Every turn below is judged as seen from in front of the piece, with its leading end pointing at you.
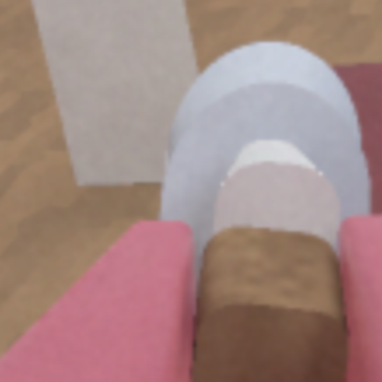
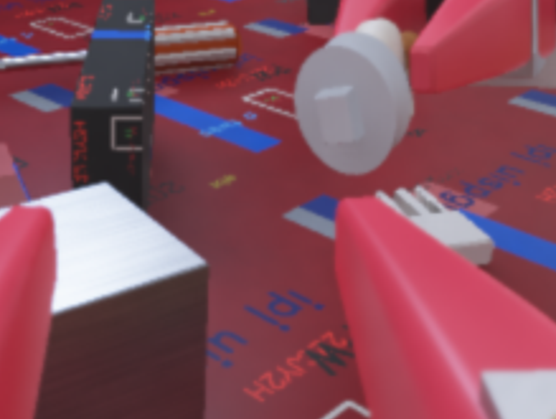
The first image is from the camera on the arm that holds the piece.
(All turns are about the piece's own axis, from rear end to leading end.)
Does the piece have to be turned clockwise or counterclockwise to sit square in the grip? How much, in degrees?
Clockwise, 8.1°
